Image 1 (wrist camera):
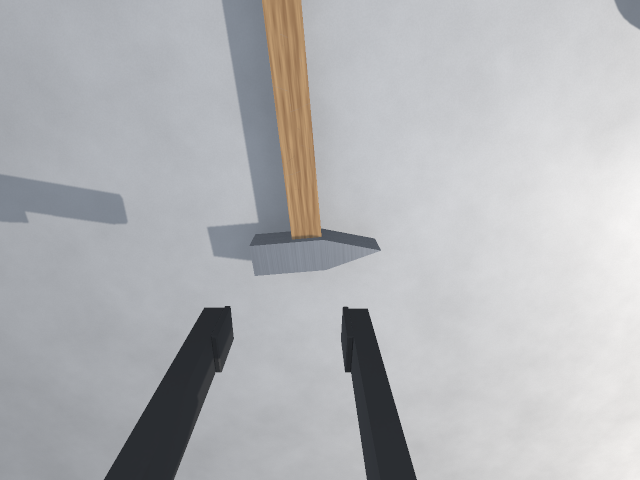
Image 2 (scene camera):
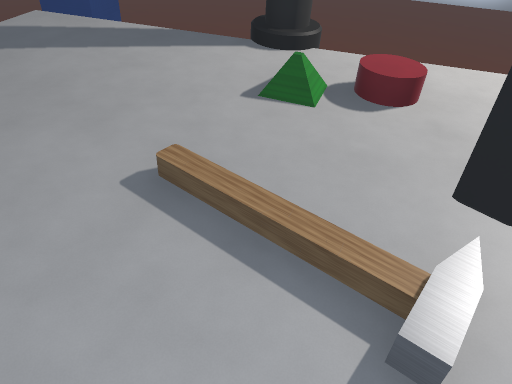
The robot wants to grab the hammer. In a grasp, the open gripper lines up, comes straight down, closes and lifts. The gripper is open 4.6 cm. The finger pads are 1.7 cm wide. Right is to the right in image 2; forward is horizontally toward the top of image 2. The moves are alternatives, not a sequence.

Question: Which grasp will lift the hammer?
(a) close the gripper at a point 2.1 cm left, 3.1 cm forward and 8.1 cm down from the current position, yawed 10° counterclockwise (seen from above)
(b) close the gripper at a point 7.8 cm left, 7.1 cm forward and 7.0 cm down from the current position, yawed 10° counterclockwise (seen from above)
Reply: (a)

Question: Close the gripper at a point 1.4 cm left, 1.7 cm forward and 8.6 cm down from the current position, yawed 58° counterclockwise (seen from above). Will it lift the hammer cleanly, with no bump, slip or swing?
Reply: No

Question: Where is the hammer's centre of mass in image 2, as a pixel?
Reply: (416, 296)

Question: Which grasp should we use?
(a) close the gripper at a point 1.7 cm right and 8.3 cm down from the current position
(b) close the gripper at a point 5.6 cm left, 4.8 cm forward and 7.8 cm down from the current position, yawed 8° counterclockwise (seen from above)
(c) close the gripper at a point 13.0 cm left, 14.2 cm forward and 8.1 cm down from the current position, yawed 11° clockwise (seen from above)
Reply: (b)

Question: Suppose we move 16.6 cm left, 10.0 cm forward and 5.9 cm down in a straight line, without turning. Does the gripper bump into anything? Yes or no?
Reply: No

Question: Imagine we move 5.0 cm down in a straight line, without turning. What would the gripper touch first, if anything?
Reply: Nothing
